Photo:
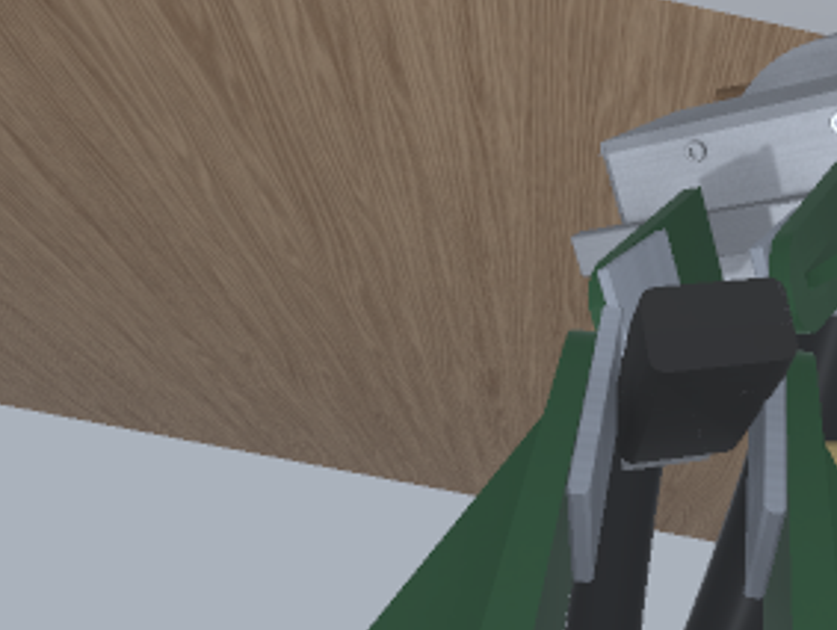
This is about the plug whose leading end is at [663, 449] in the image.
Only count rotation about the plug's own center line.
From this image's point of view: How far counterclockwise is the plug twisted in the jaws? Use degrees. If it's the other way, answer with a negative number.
15
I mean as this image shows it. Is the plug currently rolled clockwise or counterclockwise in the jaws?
Counterclockwise
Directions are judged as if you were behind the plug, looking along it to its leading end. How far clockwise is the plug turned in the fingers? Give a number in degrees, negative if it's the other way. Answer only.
-15
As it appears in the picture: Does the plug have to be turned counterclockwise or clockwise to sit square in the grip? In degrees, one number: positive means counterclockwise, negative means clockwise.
-15
